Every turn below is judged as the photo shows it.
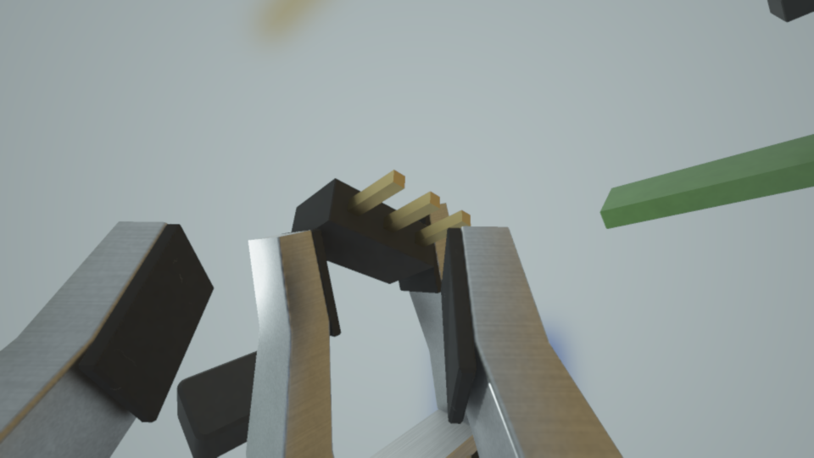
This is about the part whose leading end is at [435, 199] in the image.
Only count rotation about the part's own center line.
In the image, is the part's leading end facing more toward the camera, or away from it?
Toward

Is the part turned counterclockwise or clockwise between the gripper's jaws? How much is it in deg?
Clockwise, 31°

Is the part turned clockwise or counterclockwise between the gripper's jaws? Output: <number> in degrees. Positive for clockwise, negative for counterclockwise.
31
